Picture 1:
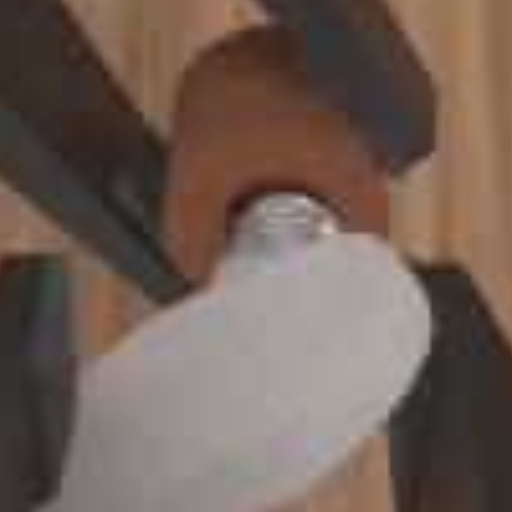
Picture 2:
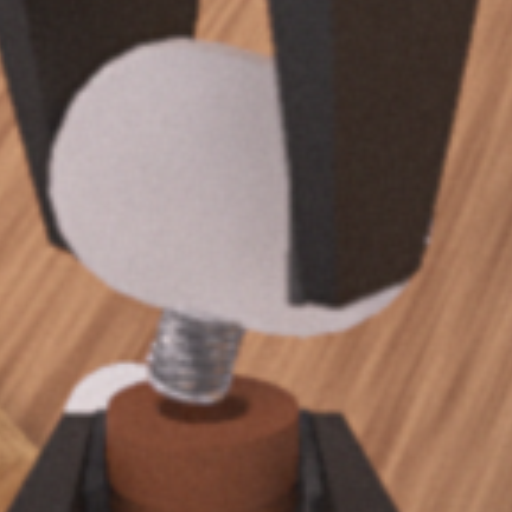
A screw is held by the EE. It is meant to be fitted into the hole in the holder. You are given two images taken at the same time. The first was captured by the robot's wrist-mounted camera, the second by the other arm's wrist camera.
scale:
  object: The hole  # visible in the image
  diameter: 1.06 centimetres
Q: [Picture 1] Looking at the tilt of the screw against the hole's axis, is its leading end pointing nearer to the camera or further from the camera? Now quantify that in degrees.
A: 2° nearer
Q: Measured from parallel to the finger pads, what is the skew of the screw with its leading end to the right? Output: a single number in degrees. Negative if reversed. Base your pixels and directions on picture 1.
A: 18
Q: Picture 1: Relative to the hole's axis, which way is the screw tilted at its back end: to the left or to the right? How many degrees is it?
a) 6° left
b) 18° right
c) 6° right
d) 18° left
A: d
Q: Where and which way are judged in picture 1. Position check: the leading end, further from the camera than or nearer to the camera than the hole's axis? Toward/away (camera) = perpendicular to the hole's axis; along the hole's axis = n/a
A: nearer
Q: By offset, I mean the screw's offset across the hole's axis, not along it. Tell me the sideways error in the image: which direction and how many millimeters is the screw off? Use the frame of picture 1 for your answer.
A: Right, 1.6 mm
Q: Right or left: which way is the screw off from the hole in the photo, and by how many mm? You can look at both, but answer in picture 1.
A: Right, 1.6 mm
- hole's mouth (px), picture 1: (277, 226)
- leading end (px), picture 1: (294, 233)
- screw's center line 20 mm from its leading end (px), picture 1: (228, 368)
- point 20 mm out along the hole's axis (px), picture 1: (281, 356)
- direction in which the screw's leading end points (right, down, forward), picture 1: [0.32, -0.42, 0.85]
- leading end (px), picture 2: (185, 381)
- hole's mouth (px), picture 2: (202, 405)
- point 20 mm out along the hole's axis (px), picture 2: (202, 237)
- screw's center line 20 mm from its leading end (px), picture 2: (233, 225)
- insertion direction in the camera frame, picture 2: [0.00, 0.98, 0.18]
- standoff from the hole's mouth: 3.0 mm
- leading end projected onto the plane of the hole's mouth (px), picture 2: (185, 405)
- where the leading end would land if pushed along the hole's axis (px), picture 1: (293, 216)
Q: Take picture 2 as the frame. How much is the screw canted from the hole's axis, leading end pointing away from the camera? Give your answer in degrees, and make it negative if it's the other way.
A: 10
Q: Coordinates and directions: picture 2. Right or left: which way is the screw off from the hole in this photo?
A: It's off to the left.
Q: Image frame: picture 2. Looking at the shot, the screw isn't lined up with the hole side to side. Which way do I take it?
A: Right
